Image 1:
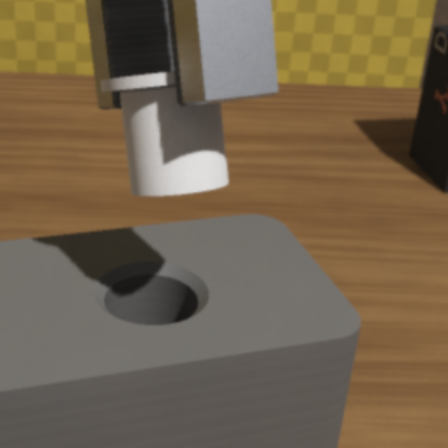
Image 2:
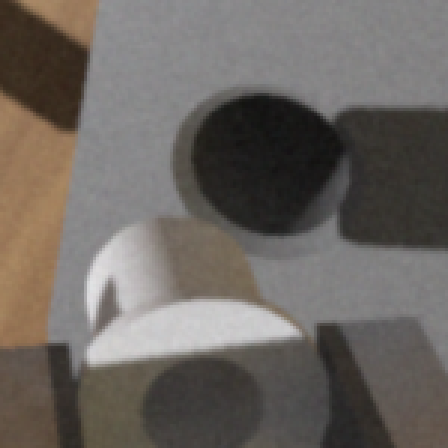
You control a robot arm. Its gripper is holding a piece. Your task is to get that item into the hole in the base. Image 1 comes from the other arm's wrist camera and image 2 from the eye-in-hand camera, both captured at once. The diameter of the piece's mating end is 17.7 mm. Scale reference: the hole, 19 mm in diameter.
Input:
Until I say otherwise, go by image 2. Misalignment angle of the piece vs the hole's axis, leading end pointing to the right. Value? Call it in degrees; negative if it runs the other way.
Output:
-21

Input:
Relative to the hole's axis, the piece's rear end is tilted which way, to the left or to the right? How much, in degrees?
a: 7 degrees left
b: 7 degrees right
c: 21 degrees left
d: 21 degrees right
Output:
d

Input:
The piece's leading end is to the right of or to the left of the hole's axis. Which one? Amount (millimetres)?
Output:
Left, 4.9 mm

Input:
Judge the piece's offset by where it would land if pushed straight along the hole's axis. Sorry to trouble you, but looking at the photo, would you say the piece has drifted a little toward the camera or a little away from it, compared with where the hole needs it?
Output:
away

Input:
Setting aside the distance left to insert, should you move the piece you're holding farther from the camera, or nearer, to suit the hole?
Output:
Nearer
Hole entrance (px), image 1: [151, 291]
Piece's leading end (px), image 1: [179, 187]
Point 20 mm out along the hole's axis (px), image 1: [155, 203]
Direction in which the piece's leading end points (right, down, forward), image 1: [0.11, 0.97, 0.20]
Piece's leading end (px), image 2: [169, 289]
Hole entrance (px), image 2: [266, 173]
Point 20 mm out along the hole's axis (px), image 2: [234, 255]
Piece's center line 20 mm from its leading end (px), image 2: [201, 406]
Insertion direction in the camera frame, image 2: [0.34, -0.30, 0.89]
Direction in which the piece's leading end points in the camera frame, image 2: [-0.03, -0.33, 0.94]
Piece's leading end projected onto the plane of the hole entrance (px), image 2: [217, 181]
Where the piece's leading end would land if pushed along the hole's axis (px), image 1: [173, 304]

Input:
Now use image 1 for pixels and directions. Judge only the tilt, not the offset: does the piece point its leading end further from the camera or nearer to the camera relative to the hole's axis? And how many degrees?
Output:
Nearer, 20 degrees

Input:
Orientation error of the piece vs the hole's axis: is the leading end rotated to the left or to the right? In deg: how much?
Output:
Right, 9 degrees

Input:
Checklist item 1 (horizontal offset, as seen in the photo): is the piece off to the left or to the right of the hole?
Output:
Right

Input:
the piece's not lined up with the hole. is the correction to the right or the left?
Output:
to the left
